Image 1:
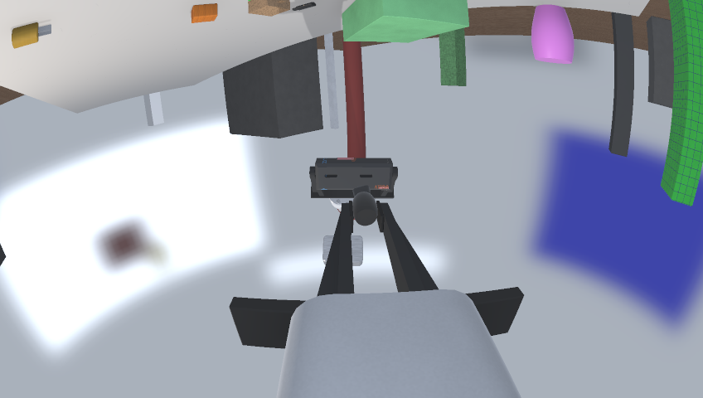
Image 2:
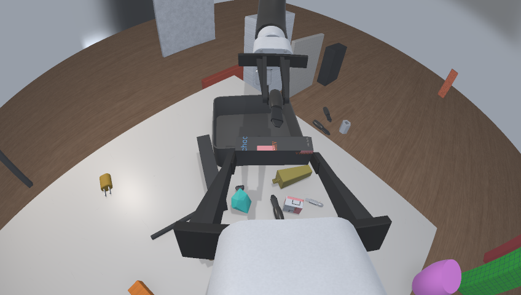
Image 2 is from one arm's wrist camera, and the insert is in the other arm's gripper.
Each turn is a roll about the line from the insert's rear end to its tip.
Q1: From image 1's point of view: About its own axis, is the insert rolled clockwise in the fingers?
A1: no

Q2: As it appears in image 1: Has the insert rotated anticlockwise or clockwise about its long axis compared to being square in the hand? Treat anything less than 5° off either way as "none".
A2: anticlockwise

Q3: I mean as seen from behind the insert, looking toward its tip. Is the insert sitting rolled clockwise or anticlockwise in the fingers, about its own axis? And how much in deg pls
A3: anticlockwise, 16°

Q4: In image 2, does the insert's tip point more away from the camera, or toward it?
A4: toward

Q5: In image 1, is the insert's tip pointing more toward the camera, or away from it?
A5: away
